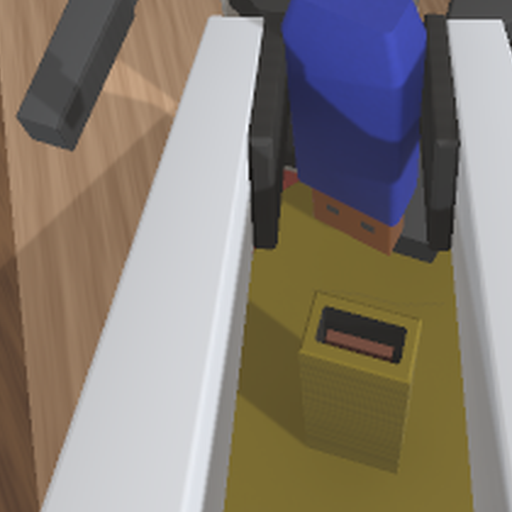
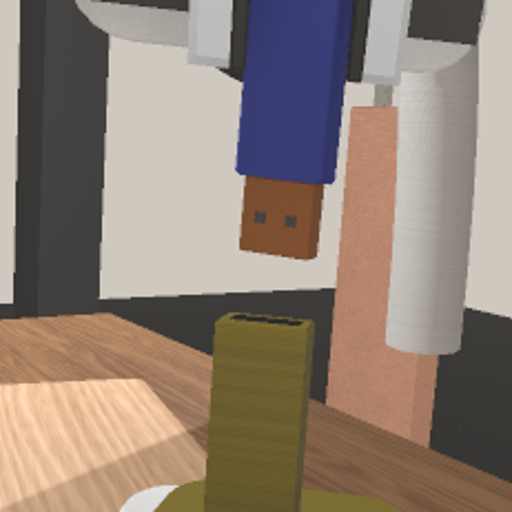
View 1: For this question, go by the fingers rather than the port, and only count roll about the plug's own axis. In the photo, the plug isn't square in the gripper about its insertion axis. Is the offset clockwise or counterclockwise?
Clockwise
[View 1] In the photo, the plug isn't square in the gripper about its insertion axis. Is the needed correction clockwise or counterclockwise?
Counterclockwise
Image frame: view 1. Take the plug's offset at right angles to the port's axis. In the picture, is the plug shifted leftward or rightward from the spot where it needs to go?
It's shifted leftward.
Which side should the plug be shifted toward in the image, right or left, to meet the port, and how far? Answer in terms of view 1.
Right, 0.9 mm
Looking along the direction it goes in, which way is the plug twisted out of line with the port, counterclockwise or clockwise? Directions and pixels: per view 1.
It's twisted 13° clockwise out of line.
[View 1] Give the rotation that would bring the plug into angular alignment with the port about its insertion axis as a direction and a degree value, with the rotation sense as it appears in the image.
anticlockwise 13 deg
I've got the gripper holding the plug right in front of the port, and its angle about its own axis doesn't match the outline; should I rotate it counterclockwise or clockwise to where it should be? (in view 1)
Rotate it 13° counterclockwise.
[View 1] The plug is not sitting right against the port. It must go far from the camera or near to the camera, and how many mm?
Near to the camera, by 10.1 mm.
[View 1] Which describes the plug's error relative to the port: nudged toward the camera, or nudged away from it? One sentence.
It's nudged away from the camera.
